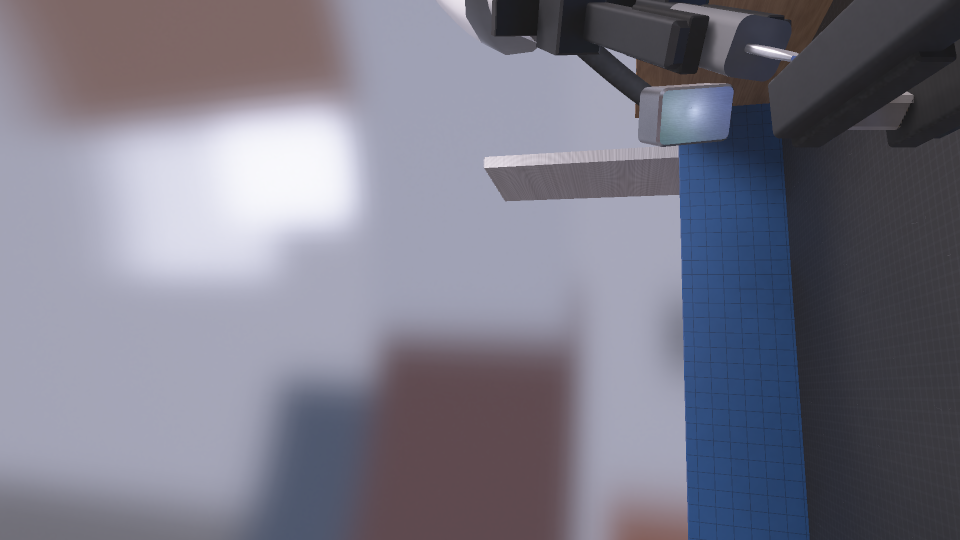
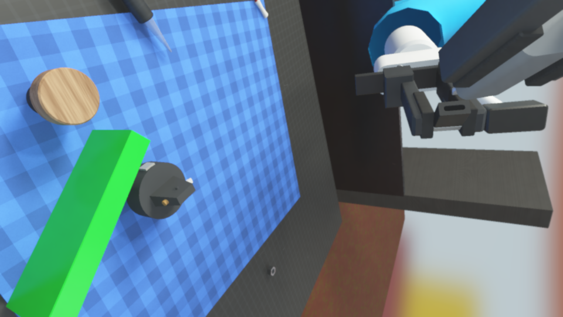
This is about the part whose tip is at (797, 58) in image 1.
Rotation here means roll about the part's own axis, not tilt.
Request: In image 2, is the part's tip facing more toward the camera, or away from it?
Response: away
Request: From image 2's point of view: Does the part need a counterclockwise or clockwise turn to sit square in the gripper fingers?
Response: clockwise
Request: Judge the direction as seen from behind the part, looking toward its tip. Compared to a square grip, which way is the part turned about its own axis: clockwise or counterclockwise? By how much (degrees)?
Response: counterclockwise, 8 deg
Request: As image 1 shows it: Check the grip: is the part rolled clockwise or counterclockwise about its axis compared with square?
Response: clockwise
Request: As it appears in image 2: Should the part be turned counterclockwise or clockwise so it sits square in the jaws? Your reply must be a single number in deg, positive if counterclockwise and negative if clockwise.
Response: -8
